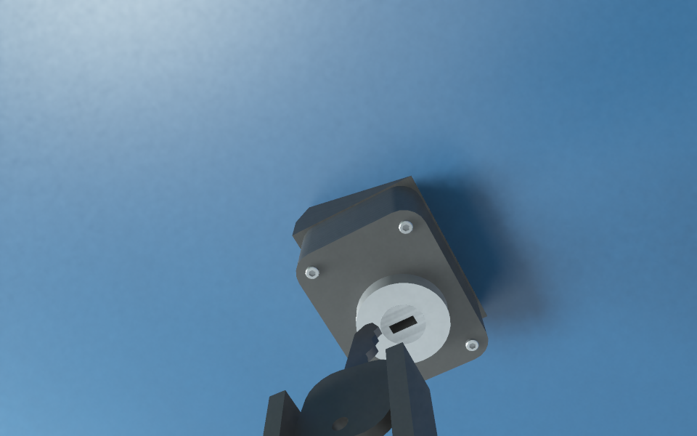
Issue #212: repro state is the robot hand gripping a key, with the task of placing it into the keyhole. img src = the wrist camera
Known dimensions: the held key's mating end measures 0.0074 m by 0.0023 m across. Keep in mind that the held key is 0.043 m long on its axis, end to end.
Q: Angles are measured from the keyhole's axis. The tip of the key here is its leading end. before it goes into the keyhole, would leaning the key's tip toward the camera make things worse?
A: yes
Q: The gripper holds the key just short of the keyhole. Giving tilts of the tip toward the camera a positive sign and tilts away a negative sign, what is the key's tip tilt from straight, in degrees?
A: +4°
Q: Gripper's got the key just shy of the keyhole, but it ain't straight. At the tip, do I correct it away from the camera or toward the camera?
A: Away
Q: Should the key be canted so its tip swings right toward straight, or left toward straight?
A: Left
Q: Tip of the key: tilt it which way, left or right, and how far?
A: 9° to the left
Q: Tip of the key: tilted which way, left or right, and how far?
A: 9° to the right
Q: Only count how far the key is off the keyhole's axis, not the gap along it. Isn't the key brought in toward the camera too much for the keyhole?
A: Yes
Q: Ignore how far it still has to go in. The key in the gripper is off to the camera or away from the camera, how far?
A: To the camera, 8 mm.
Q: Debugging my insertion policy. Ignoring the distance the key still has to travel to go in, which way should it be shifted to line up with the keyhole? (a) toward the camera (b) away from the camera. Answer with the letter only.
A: b
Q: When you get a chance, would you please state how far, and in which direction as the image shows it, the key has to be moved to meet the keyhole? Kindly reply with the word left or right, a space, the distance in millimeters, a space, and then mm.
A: right 9 mm
